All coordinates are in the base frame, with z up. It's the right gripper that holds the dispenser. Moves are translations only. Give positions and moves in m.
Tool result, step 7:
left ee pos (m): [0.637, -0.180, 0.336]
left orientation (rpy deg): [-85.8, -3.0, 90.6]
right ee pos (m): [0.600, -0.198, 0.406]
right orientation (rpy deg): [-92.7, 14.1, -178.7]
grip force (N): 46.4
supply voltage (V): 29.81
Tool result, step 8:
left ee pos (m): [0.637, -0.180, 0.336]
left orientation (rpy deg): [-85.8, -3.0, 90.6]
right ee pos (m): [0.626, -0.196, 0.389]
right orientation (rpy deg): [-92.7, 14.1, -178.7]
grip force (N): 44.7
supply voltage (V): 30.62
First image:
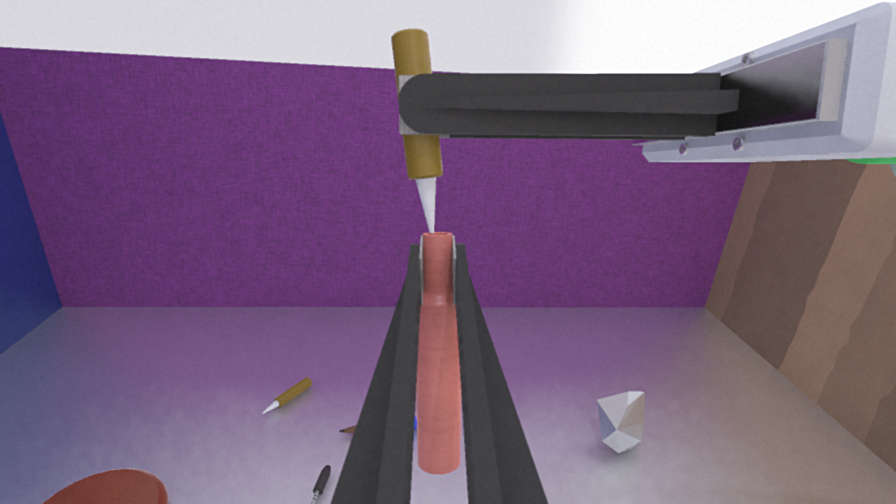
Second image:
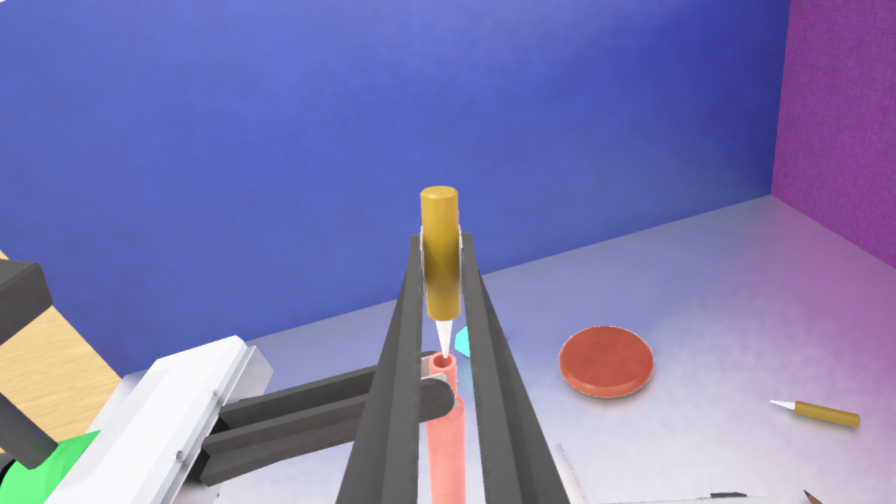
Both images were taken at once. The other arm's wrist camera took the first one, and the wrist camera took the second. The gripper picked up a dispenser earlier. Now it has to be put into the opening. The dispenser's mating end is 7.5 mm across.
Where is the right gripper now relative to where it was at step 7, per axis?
[0.026, 0.002, -0.017]

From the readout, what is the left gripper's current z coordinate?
0.336
